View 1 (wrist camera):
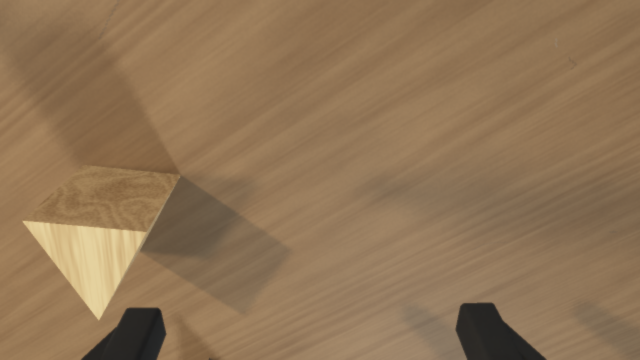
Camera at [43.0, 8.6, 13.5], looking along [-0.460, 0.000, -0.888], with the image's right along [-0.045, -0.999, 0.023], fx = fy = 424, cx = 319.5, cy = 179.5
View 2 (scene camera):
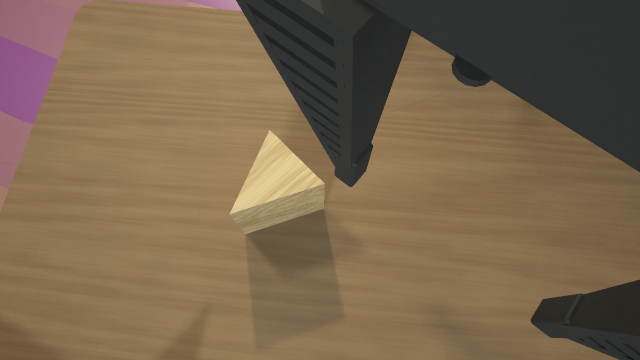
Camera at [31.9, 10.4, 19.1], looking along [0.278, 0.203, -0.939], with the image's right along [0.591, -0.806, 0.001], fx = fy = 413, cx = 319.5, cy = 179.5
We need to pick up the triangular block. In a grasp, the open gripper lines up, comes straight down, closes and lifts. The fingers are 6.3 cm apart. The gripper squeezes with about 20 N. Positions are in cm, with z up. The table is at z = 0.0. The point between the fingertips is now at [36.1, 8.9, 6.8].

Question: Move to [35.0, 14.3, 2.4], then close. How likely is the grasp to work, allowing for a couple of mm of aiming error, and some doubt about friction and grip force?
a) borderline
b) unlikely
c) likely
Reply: c
